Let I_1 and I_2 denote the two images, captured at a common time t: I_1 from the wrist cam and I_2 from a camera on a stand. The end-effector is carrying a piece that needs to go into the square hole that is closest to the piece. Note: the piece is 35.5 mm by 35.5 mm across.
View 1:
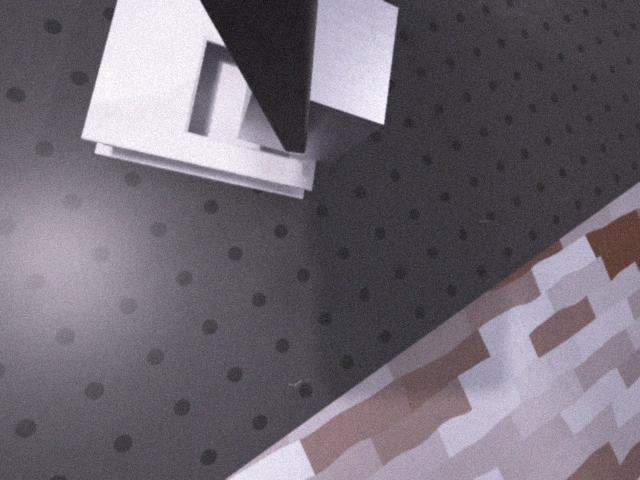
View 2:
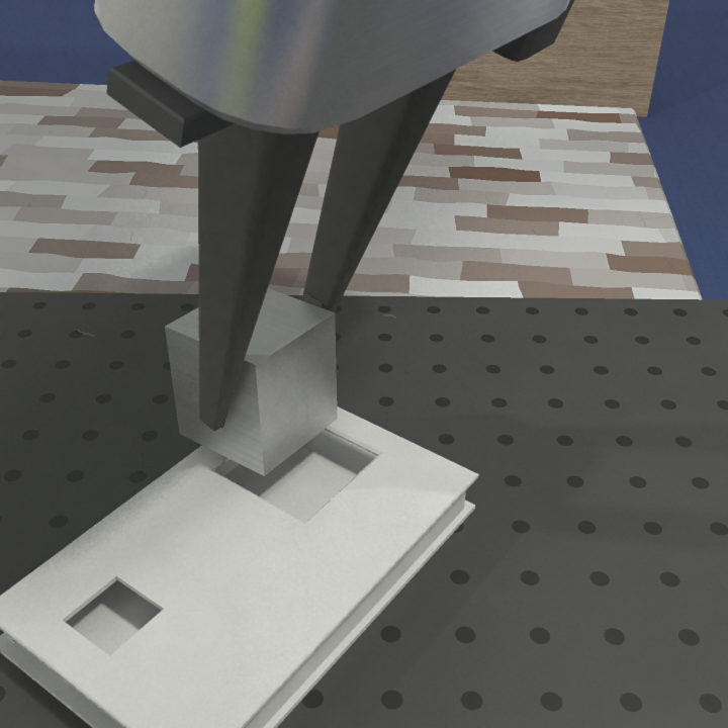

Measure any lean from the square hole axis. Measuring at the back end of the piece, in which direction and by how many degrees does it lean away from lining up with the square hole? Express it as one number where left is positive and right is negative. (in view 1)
-3°

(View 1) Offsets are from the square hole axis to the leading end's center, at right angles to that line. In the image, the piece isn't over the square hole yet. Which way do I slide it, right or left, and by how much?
Left, 16.1 mm

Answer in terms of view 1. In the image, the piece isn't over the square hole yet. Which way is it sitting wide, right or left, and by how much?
Right, 16.1 mm

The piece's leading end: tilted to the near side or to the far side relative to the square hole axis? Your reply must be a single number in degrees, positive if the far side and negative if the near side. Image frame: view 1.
2

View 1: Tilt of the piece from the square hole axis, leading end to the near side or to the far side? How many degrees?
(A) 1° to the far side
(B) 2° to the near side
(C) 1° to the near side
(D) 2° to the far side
D

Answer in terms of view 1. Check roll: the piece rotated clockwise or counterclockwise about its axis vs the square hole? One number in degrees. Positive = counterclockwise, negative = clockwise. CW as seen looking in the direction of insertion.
0

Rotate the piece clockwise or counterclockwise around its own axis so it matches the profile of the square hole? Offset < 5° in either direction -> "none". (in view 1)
none
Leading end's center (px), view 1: (293, 106)
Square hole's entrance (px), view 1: (249, 98)
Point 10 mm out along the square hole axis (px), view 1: (252, 83)
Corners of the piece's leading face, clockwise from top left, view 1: (253, 46), (342, 78), (330, 164), (237, 138)
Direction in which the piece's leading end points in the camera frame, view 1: [-0.34, 0.07, 0.94]
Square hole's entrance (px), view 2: (296, 460)
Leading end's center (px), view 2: (259, 426)
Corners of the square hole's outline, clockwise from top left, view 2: (212, 468), (289, 408), (378, 452), (304, 520)
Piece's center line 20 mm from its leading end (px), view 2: (255, 373)
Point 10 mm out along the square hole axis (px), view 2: (295, 436)
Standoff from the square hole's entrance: 5.2 mm
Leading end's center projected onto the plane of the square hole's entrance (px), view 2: (260, 438)
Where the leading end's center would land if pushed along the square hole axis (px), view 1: (290, 113)

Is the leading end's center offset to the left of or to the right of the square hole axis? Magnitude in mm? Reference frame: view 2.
11.0 mm left

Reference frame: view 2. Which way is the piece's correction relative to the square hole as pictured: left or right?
Right
